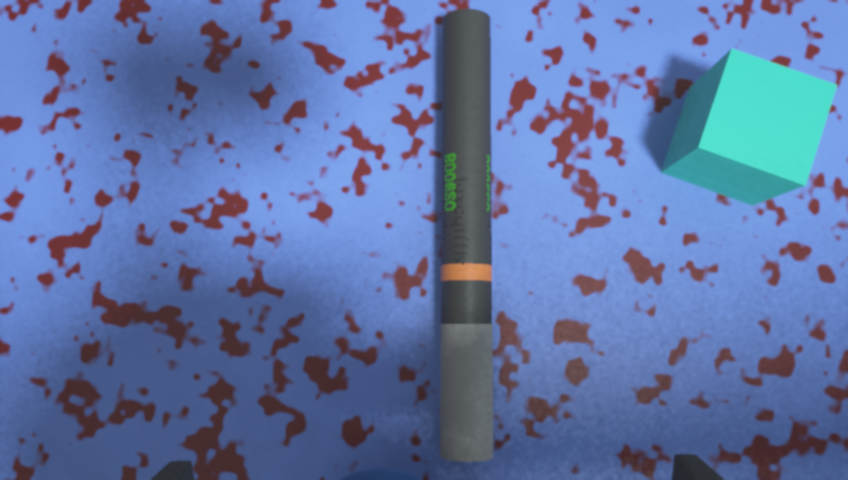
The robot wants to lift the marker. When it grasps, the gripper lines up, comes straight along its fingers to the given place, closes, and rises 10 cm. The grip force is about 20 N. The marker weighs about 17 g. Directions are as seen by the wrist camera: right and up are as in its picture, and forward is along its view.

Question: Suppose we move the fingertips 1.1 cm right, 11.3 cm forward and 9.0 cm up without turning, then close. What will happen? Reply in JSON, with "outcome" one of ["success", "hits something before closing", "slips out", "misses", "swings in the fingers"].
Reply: {"outcome": "success"}

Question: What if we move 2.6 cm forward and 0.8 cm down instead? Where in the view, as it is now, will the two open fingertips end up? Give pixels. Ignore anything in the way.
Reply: [238, 471] and [624, 466]

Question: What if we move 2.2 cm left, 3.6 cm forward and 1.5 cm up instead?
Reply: [148, 350] and [508, 344]

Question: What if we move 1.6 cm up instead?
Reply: [193, 379] and [672, 372]

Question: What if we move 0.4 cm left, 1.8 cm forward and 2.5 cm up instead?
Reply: [207, 314] and [617, 307]
